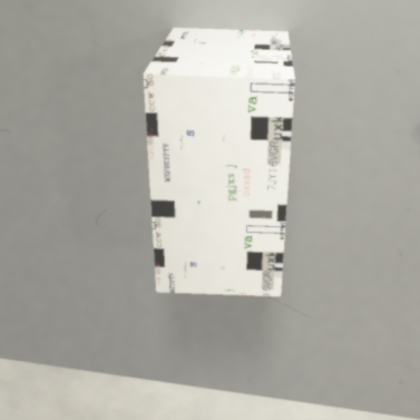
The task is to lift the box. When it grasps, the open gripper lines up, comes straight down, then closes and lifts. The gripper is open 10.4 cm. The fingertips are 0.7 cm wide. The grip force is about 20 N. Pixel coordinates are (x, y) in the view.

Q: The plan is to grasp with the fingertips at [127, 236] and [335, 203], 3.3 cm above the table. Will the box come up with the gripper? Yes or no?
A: Yes
